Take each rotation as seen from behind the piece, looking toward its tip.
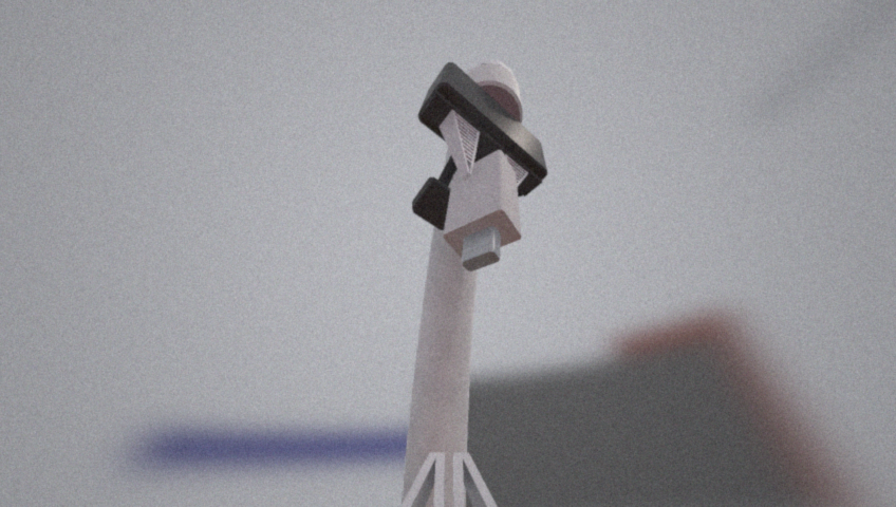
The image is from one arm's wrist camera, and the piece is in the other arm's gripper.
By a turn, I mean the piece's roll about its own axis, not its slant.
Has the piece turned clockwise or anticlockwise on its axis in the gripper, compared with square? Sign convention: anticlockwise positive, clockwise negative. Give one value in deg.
18
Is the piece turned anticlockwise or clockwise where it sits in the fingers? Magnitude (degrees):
18° anticlockwise
